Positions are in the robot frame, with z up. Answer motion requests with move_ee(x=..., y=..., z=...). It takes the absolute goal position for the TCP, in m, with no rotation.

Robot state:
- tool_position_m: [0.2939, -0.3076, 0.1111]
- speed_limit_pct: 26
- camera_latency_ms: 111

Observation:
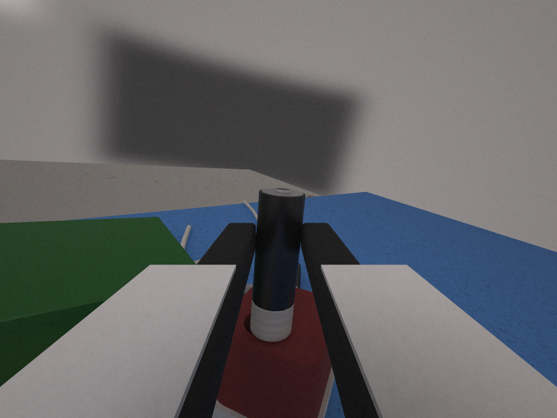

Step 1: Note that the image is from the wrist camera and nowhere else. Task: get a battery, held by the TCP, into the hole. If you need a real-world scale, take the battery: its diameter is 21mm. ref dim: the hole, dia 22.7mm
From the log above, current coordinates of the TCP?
[0.2939, -0.3076, 0.1111]
